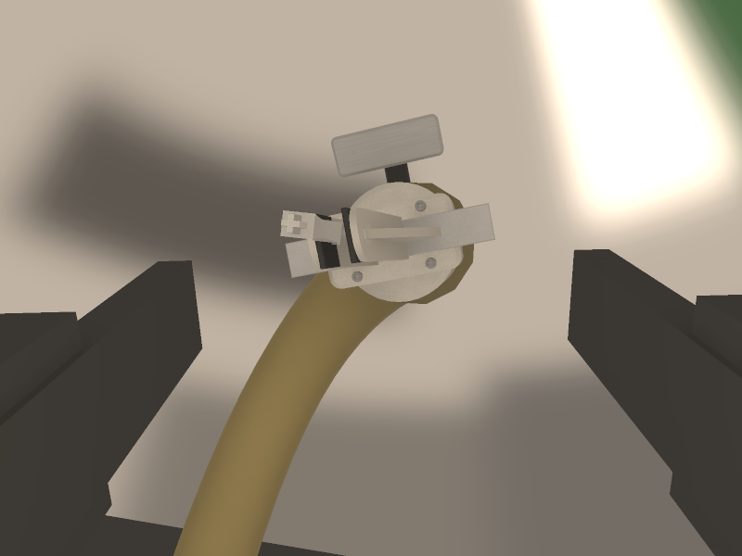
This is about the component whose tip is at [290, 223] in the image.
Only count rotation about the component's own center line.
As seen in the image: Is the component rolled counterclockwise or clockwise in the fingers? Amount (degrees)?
17.0° clockwise
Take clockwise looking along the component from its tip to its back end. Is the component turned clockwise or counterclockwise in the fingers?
Clockwise
